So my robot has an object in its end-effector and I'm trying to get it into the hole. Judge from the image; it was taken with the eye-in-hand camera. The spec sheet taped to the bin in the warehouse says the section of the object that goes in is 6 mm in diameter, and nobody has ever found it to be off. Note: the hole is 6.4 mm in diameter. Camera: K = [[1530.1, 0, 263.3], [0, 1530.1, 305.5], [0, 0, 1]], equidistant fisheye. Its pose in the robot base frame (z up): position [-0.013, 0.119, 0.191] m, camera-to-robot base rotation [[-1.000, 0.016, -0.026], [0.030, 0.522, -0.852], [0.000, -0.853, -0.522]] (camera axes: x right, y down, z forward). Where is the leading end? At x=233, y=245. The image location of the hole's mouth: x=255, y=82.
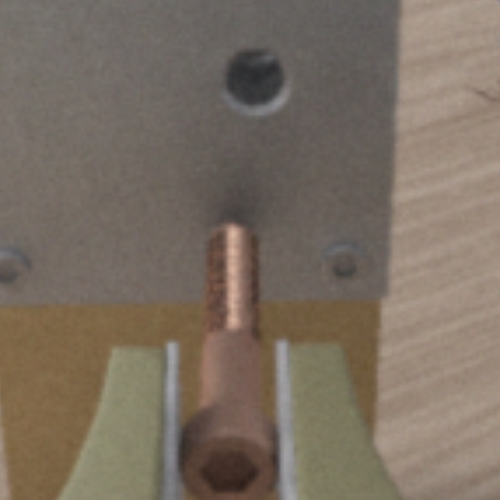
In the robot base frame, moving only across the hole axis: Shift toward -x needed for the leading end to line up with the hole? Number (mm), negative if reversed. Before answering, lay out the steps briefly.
Move to the right ≈ 3.1 mm, along [-1.00, 0.00, 0.03]
Move away from the viewer ≈ -18.7 mm, along [-0.03, 0.00, -1.00]
x: 3.1 × -1.0 + -18.7 × -0.03 = -2.5 mm
Final answer: 2.5
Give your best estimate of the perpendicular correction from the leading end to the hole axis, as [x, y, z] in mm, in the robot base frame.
[-2.5, 0.0, 18.8]
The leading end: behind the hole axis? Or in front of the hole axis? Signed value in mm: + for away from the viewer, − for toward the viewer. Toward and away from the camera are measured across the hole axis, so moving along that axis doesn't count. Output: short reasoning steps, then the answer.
Leading end at x=233, y=245, hole at x=255, y=82
Gap along the axis ≈ 2.4 mm
Pushed straight in, it lands at x=233, y=235
Its miss has a component of 151.9 px away from the viewer
Scale that way ≈ 8.14 px/mm
Offset = 151.9 / 8.14 = 18.7 mm
Final answer: 18.7
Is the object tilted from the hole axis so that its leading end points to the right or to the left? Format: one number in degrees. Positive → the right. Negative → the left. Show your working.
Leading end at x=233, y=245
30 mm back along its center line: x=230, y=399
If it were straight, that would be at x=237, y=399
The difference has a component of 7.0 px to the left
At about 10.51 px/mm, that's 7.0 / 10.51 = 0.7 mm
Its rear end leans asin(0.7 / 30) = 1° that way, so its leading end points to the right
Final answer: 1
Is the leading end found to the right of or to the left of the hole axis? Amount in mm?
left, 3.1 mm
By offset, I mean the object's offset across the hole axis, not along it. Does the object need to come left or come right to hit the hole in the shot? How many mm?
Right, 3.1 mm
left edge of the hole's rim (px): x=225, y=83
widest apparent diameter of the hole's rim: 59 px
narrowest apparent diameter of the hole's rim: 54 px
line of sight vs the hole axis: 23°
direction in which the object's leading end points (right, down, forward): [-0.01, -0.52, 0.85]
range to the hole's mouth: 16.5 cm
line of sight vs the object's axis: 29°
